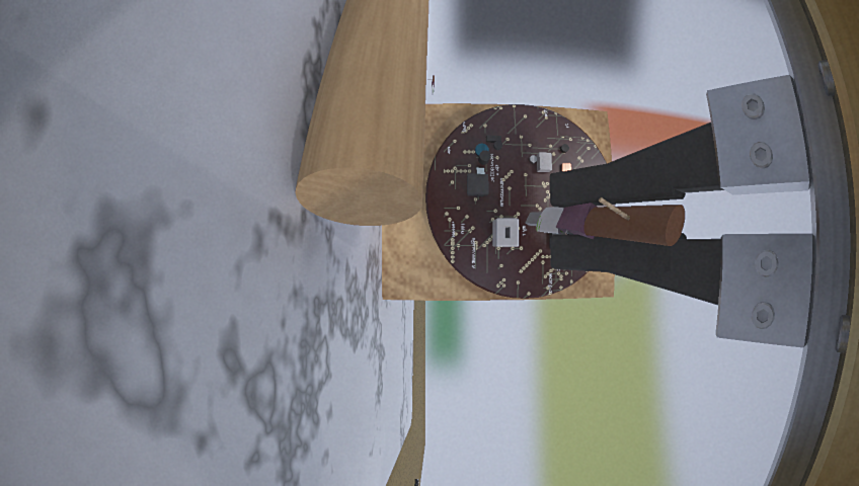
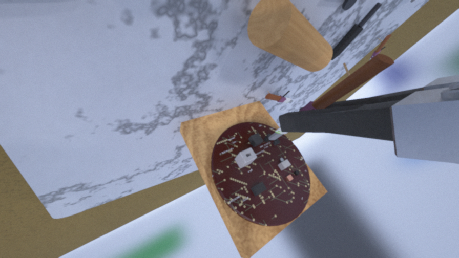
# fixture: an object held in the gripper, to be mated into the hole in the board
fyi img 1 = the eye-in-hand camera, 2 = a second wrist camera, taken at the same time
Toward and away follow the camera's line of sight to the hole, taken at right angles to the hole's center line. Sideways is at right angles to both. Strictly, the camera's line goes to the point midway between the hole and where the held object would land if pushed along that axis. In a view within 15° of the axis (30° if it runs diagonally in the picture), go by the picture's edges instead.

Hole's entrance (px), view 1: (507, 232)
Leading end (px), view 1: (529, 218)
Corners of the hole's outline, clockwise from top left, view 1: (505, 226), (510, 226), (510, 238), (505, 238)
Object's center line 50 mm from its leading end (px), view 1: (625, 222)
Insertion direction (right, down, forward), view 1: [0.05, 0.00, 1.00]
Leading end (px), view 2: (271, 138)
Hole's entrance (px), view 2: (248, 154)
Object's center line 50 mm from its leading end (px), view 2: (344, 87)
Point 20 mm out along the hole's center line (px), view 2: (260, 140)
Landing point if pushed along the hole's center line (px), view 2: (254, 156)
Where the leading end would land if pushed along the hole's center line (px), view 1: (514, 223)
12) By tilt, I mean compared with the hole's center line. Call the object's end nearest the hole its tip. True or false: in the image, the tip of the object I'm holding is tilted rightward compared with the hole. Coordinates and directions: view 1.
False
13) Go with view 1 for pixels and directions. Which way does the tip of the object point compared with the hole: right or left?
Left
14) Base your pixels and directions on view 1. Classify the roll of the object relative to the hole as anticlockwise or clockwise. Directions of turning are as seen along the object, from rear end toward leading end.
Clockwise
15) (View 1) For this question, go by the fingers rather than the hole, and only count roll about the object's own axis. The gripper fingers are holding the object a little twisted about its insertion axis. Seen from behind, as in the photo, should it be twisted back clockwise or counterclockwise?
Counterclockwise
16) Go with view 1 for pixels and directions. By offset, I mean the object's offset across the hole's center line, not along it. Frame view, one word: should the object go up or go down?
down
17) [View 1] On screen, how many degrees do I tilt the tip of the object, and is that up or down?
4°, down
